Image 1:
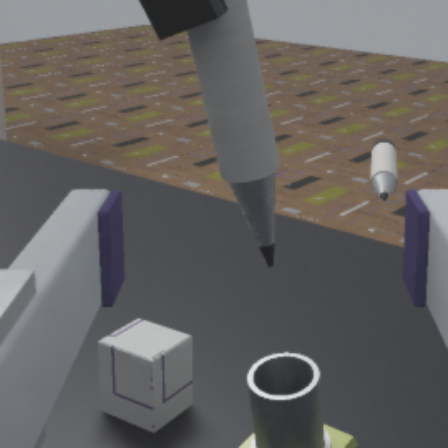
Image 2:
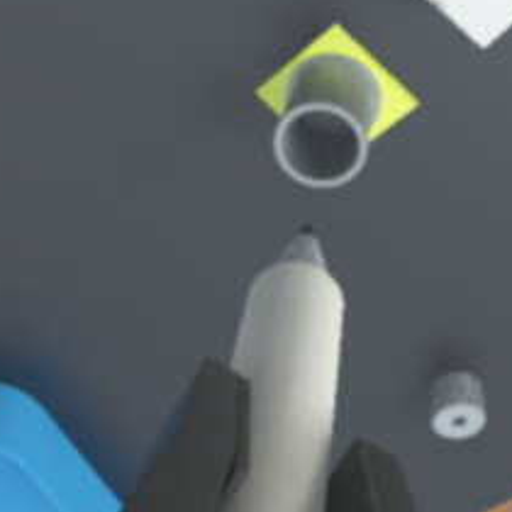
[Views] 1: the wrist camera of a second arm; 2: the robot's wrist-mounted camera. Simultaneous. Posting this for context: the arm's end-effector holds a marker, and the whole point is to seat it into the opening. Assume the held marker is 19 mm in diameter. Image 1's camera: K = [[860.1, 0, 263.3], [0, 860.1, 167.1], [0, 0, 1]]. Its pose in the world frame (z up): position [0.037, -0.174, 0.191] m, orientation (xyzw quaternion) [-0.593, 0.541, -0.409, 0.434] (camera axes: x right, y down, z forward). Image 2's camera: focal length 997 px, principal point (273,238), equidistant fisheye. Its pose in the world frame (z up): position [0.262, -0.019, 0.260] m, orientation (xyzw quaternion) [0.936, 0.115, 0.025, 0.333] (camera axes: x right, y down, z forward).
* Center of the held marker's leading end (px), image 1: (271,265)
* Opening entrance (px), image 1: (283,375)
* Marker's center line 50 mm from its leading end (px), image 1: (240,125)
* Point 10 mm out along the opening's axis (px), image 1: (280,352)
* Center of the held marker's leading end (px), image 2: (307,228)
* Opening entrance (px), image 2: (320,145)
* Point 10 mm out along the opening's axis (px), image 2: (316,162)
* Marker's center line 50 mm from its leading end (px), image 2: (288,343)
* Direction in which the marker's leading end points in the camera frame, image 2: [0.10, -0.44, 0.89]
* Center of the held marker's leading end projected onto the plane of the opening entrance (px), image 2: (328,146)
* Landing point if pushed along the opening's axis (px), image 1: (282,371)
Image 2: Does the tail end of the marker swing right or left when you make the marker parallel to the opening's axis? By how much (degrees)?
Left, 2°
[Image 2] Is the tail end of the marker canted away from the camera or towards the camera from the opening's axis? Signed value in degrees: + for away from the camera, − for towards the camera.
-6
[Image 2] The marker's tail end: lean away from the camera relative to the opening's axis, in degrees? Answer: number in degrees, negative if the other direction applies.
-6
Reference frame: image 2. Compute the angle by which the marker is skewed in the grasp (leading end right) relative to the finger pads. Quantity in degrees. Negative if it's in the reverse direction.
0
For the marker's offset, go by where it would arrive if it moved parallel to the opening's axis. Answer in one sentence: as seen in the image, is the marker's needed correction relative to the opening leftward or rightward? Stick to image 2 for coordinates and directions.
Its needed correction is leftward.
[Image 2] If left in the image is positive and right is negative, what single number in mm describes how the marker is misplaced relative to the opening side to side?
-2.0 mm
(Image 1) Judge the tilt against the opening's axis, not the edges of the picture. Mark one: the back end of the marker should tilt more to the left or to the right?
right
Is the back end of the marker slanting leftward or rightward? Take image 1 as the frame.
It slants leftward.
